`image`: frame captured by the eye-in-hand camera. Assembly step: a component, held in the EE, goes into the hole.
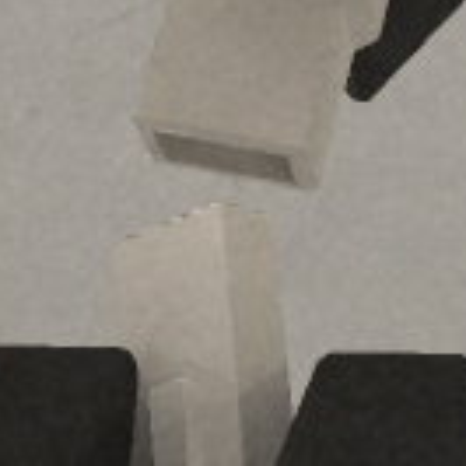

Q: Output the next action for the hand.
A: Swing the component's back end 20° to the left and 5° further from the camera, pivoting on its tip. Turn it 32° clockwise, as seen from its back end. Shift the component 1 mm to the right and 4 mm further from the camera. Then slide it straight in.

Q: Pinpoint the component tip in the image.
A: [193, 226]

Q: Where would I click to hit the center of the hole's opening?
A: [225, 158]

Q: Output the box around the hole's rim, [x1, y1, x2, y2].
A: [151, 130, 296, 185]

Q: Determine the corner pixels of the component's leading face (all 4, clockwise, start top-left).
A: [114, 239], [219, 197], [272, 212], [168, 253]

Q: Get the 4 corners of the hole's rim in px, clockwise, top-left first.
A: [151, 130], [287, 156], [296, 185], [165, 159]

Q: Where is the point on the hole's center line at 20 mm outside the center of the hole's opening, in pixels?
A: [142, 454]

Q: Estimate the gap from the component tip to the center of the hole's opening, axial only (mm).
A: 6 mm

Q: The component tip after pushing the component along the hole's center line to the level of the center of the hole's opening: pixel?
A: [218, 138]
